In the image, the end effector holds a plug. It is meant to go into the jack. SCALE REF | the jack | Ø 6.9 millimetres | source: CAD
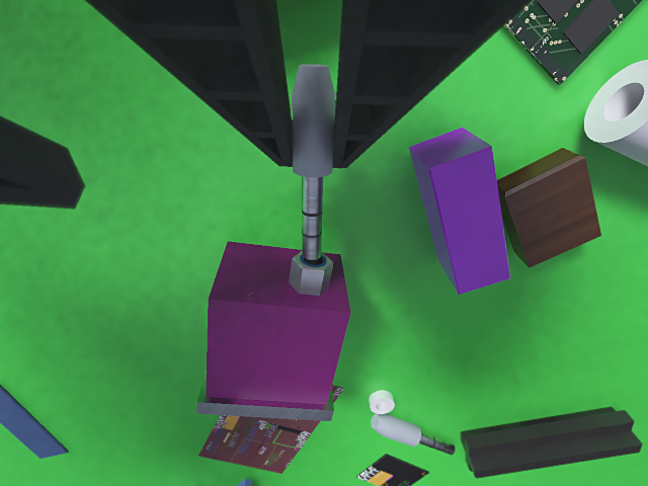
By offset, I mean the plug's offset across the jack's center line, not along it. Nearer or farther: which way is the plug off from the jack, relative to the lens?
Nearer

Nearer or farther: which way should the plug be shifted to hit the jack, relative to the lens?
Farther

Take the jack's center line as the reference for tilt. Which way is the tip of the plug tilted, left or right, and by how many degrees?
Right, 8 degrees

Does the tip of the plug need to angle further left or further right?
Further left

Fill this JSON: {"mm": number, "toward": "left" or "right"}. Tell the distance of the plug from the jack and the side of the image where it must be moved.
{"mm": 0.7, "toward": "right"}

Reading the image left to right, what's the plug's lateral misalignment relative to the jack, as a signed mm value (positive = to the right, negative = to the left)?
-0.7 mm

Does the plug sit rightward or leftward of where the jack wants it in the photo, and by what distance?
Leftward, 0.7 mm
